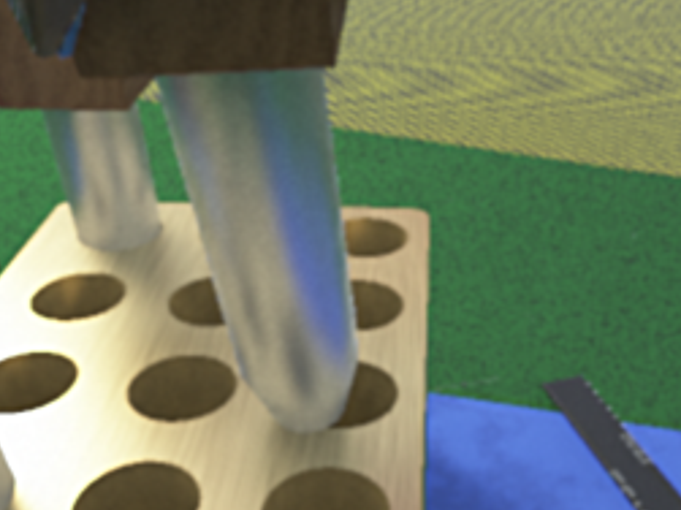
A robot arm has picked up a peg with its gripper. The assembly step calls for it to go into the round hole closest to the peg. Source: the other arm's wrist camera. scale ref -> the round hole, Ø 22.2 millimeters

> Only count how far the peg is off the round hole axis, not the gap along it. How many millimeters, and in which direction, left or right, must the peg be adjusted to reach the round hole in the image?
6.9 mm, right

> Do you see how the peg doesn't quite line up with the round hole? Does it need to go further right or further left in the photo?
It needs to go further right.

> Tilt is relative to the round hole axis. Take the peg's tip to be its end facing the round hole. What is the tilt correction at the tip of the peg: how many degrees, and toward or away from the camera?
7° toward the camera

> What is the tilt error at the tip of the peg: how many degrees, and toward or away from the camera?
7° away from the camera

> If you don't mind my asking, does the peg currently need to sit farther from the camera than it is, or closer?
farther

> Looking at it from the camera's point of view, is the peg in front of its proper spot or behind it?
front

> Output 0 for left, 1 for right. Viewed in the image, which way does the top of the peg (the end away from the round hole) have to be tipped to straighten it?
1

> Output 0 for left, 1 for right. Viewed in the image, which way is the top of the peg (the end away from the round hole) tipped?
0

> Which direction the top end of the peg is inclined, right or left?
It is inclined to the left.
